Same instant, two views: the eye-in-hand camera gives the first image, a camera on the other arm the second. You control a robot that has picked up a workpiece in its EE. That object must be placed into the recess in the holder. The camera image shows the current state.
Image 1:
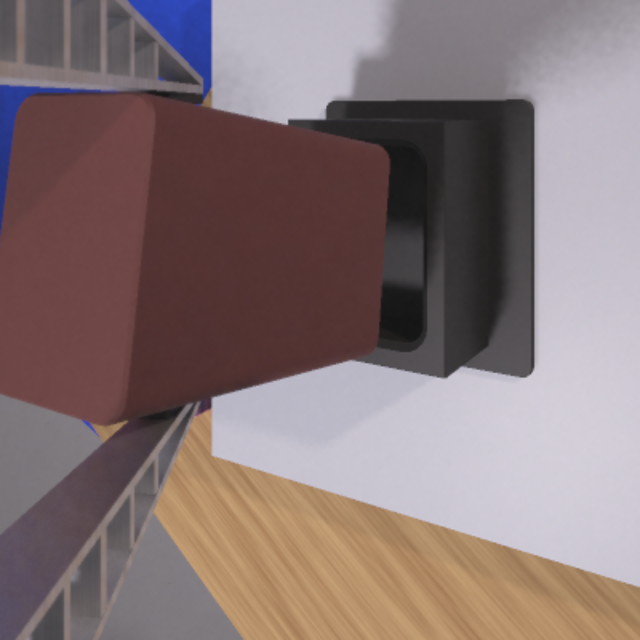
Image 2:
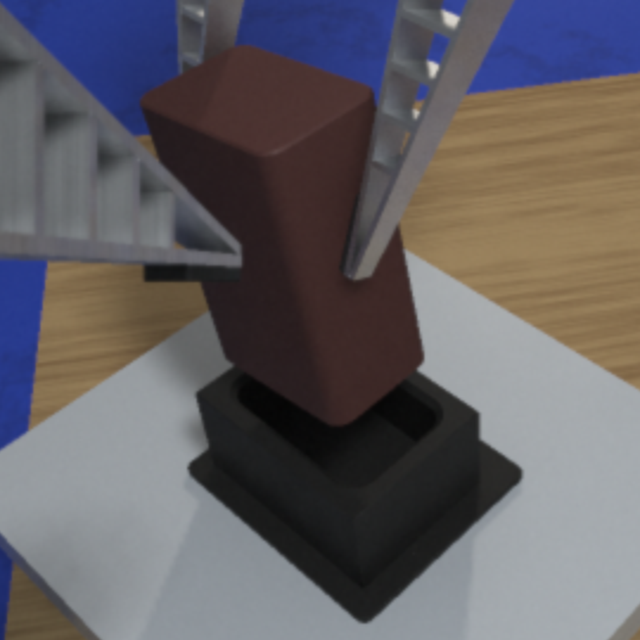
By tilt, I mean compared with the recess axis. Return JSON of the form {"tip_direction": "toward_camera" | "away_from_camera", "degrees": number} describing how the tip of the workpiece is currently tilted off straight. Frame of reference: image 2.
{"tip_direction": "toward_camera", "degrees": 6}
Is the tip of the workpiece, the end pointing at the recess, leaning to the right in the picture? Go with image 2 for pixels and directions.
Yes
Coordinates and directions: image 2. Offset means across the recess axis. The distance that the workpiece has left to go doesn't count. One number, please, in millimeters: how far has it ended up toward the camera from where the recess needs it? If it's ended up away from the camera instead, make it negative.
-1.2 mm
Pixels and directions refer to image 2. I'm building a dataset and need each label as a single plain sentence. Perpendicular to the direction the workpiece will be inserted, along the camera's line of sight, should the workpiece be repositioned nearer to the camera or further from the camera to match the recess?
It should be repositioned nearer to the camera.
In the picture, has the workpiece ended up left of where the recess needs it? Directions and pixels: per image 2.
Yes
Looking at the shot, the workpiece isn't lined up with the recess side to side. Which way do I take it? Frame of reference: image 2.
Right
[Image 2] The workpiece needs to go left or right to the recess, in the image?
Right
